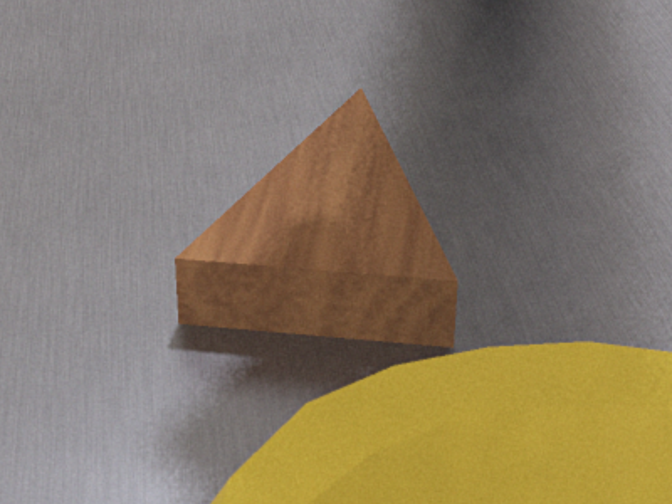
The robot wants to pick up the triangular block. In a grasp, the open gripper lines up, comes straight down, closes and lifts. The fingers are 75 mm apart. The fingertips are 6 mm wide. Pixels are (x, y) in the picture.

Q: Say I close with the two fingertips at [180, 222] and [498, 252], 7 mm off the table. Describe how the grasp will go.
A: It's held firmly, and lifts cleanly.
